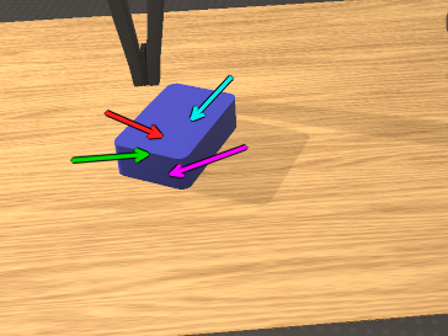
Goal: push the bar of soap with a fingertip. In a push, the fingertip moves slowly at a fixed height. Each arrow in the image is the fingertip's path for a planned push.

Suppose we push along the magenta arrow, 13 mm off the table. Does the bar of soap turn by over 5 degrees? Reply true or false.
true
